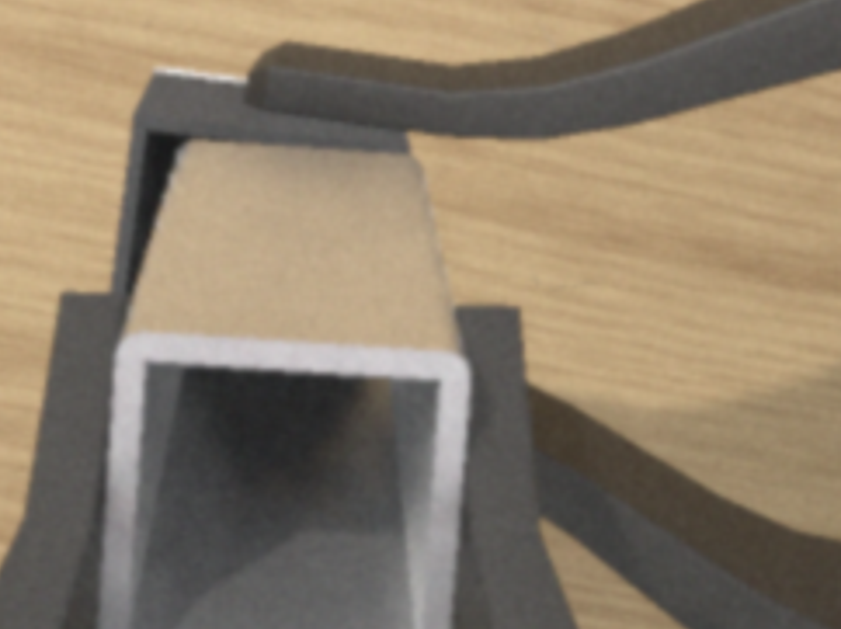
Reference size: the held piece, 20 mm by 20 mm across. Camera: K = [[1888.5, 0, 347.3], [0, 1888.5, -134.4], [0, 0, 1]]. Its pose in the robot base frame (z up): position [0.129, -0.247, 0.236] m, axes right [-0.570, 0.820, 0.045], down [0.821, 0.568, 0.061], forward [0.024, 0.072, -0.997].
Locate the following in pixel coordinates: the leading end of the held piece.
(294, 268)

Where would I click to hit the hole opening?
(254, 268)

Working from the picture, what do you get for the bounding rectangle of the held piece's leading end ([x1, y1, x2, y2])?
[163, 139, 425, 395]

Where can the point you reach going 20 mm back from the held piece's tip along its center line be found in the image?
(290, 353)

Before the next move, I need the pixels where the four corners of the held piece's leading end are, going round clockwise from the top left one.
(179, 139), (425, 156), (407, 395), (163, 379)

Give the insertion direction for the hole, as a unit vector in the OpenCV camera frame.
[-0.02, -0.06, 1.00]

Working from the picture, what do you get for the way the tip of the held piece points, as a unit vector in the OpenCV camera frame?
[-0.01, -0.09, 1.00]

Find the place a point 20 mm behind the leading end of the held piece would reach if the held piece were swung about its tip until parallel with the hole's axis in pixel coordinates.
(291, 344)

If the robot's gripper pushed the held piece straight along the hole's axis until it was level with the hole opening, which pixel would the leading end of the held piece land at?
(294, 259)

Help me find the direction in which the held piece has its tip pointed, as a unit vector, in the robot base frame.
[-0.04, 0.01, -1.00]

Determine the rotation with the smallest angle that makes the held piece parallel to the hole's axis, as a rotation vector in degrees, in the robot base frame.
[1, -2, 0]

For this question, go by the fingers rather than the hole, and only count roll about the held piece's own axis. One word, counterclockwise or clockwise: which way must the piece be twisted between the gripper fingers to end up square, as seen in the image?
counterclockwise

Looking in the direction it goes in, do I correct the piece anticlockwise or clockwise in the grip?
anticlockwise

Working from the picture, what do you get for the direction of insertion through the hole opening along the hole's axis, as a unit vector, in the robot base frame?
[-0.01, 0.02, -1.00]

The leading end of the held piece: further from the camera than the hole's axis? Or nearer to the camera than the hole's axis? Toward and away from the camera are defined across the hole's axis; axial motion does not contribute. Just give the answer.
nearer

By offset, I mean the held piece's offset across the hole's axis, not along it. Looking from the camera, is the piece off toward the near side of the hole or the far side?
Near side

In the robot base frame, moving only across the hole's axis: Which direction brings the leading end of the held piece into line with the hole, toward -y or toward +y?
-y

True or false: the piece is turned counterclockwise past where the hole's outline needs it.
True

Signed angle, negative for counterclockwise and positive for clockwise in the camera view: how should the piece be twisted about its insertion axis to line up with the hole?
4°

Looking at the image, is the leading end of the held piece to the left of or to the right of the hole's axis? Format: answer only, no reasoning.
right

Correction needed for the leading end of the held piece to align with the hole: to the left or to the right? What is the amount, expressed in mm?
left, 3.3 mm

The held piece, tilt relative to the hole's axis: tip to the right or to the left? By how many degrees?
0°

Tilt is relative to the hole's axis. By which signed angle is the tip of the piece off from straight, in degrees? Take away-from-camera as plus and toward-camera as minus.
-2°
